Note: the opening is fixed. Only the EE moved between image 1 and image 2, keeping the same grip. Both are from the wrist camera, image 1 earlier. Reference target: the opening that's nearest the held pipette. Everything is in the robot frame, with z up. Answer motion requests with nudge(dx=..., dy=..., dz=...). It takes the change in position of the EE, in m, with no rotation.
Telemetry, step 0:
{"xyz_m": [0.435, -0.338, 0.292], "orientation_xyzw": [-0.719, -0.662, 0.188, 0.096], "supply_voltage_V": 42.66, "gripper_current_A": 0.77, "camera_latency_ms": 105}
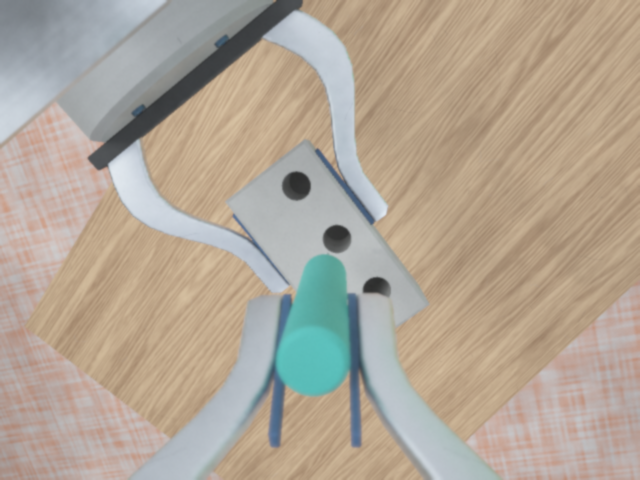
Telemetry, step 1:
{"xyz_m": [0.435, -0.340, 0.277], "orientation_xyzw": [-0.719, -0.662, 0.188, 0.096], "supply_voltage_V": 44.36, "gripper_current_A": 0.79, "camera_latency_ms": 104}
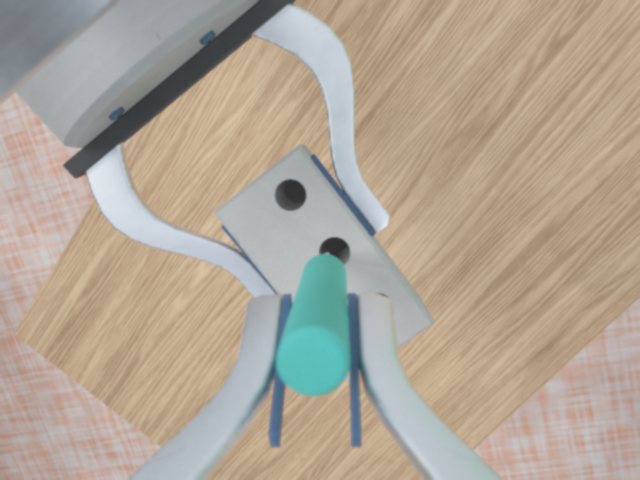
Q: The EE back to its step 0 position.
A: nudge(dx=0.000, dy=0.002, dz=0.015)
